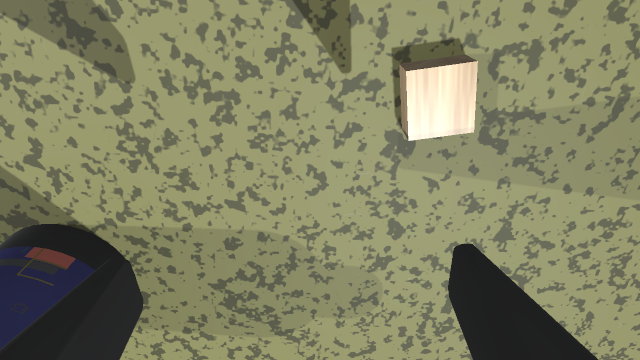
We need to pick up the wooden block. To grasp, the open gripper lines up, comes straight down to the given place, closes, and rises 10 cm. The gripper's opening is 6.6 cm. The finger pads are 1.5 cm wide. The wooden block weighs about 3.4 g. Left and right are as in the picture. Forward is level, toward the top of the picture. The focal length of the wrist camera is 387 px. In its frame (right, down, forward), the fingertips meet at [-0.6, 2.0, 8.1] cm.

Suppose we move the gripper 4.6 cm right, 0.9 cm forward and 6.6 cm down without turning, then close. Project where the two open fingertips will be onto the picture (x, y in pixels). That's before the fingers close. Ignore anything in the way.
[339, 130] and [527, 121]

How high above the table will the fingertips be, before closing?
0.3 cm

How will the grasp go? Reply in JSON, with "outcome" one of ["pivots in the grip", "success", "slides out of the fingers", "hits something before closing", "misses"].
{"outcome": "success"}

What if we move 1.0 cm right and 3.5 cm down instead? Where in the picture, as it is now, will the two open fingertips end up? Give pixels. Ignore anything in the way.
[221, 196] and [448, 186]

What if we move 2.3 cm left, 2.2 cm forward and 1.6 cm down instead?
[40, 156] and [339, 142]
